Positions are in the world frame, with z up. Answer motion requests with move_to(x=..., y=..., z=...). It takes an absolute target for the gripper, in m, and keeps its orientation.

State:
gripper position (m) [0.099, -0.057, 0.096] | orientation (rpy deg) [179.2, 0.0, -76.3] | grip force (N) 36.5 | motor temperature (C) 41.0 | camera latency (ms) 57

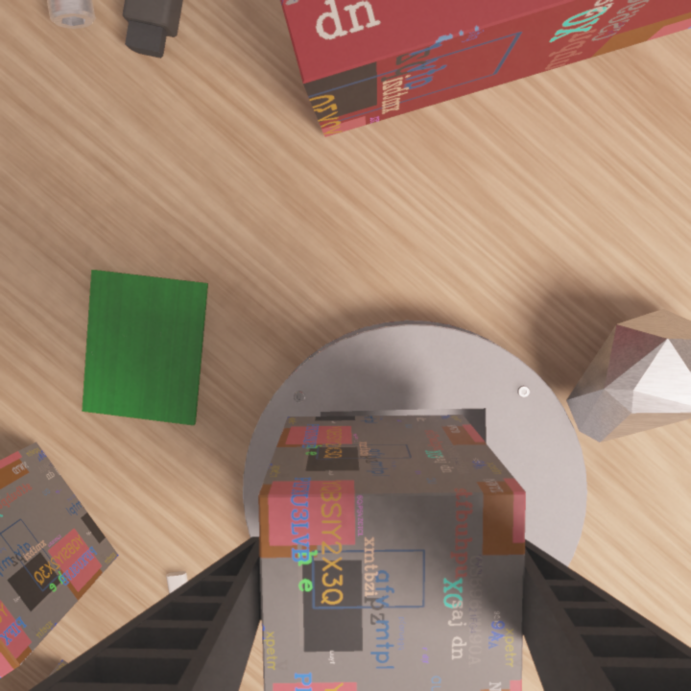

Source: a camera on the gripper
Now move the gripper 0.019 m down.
move_to(x=0.099, y=-0.057, z=0.077)
